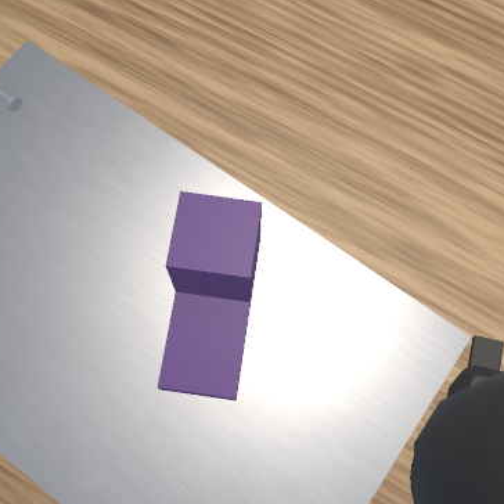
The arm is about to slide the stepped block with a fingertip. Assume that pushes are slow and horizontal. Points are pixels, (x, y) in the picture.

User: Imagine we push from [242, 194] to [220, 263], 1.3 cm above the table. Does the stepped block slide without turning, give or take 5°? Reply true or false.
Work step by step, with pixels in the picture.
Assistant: In the picture, it goes mostly down.
The center of mass is at [215, 269]. Projected to the push's height, it's at [216, 276].
The push's line passes through the center of mass.
Pushing down, through the center of mass, slides it with almost no turn.
Answer: true
